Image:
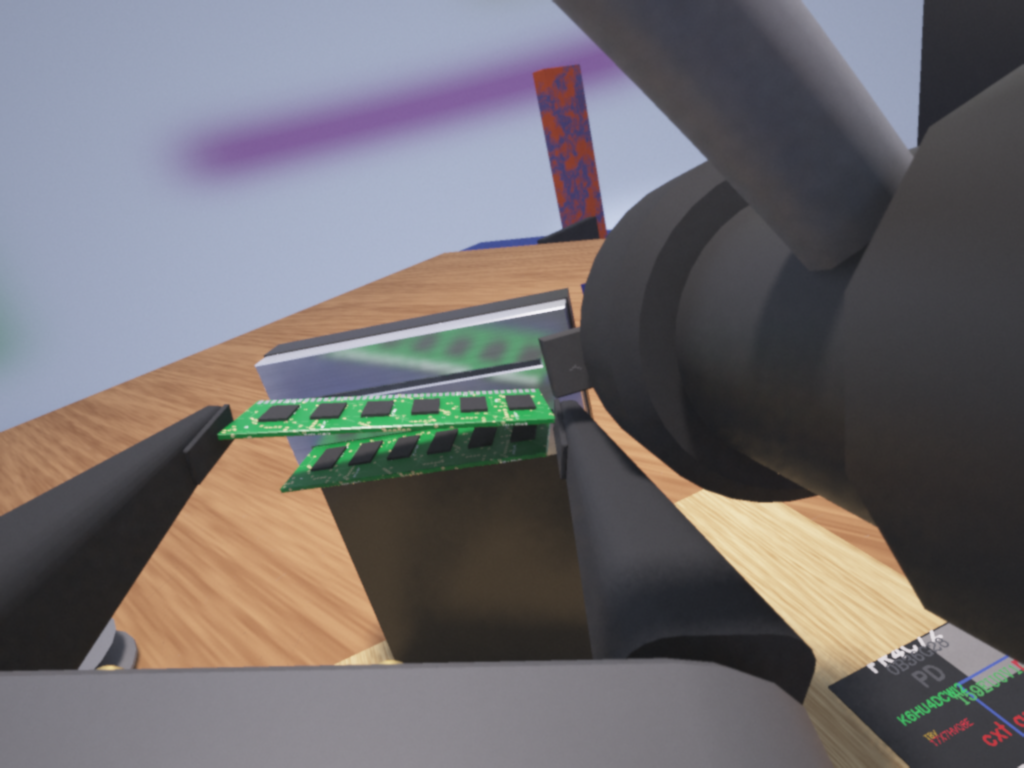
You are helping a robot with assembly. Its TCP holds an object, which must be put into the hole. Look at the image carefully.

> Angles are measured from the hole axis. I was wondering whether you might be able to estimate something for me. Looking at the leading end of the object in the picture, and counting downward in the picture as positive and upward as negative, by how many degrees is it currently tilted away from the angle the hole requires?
+10.4°

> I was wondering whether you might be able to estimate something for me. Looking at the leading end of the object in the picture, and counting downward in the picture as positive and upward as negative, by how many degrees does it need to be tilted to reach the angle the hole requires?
-10.4°

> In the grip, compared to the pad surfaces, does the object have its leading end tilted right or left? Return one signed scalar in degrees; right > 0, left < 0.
-5.1

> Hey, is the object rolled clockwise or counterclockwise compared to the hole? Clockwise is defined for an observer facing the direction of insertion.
Clockwise

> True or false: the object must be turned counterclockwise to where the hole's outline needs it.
True

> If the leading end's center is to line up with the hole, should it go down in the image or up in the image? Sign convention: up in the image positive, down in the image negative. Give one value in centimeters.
-0.1

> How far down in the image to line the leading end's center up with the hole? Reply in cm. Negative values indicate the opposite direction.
0.1

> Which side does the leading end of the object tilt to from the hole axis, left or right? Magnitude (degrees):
Left, 12.2°

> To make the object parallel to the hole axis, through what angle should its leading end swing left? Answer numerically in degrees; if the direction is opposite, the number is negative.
-12.2

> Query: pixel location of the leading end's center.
(401, 396)

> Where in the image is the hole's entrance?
(412, 384)

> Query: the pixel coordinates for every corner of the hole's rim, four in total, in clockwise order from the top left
(298, 401), (534, 360), (536, 366), (300, 406)

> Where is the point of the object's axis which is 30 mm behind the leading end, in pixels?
(392, 426)

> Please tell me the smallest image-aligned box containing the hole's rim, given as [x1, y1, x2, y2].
[298, 360, 536, 406]

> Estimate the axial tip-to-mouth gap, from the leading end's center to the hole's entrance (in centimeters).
1.1 cm

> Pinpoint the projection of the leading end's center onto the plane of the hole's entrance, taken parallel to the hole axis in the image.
(411, 382)

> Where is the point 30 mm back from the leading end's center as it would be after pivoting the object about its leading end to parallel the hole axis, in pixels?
(370, 444)

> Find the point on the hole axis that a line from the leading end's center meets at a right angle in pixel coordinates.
(402, 399)

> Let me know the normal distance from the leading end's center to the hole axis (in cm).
0.1 cm
